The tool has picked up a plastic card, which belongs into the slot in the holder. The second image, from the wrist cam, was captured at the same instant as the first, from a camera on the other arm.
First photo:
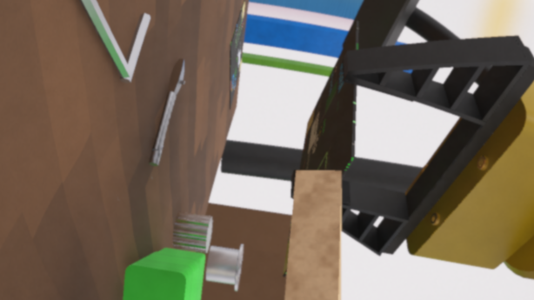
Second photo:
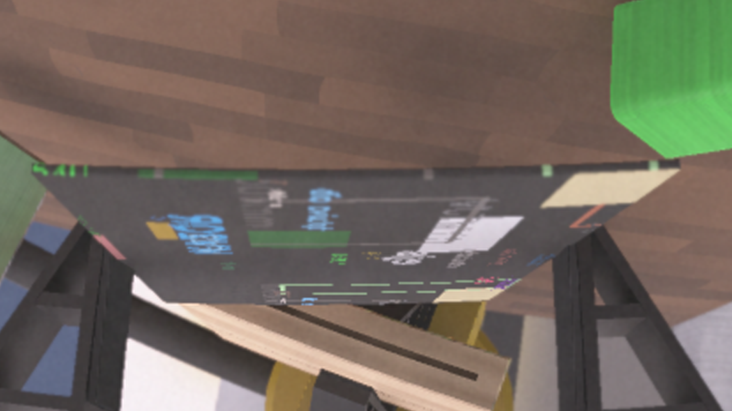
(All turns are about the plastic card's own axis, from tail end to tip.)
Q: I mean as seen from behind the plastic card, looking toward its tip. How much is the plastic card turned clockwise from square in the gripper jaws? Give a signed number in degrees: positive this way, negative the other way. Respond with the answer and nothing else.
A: -2
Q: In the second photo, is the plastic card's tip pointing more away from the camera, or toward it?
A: away
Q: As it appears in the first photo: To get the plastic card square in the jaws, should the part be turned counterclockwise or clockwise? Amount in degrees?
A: counterclockwise, 2°
